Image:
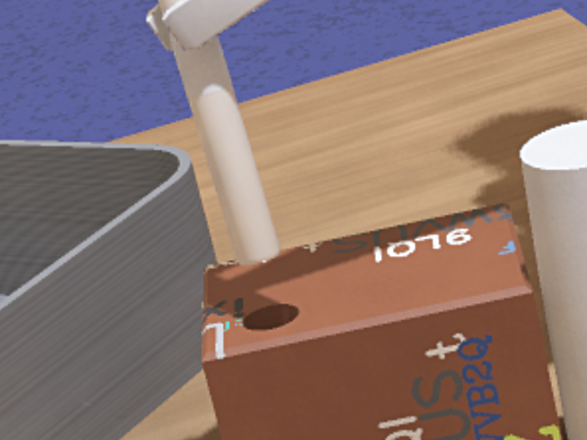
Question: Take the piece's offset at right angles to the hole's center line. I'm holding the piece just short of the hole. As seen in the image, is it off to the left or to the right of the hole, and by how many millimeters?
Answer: To the right, 0.7 mm

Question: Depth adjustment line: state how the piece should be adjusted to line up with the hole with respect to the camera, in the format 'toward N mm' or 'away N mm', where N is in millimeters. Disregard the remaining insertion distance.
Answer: toward 1.5 mm

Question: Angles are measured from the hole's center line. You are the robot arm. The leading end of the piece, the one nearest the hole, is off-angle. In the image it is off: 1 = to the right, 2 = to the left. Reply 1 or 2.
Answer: 1

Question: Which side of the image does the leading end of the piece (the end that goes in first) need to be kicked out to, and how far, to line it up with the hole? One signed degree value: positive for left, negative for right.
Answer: 3°

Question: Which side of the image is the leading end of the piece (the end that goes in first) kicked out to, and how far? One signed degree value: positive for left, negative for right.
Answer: -3°

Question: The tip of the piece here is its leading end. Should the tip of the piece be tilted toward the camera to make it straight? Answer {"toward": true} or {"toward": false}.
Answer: {"toward": false}

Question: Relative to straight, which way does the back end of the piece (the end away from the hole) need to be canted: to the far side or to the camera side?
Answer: Camera side

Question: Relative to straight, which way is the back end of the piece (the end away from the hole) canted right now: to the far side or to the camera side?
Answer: Far side
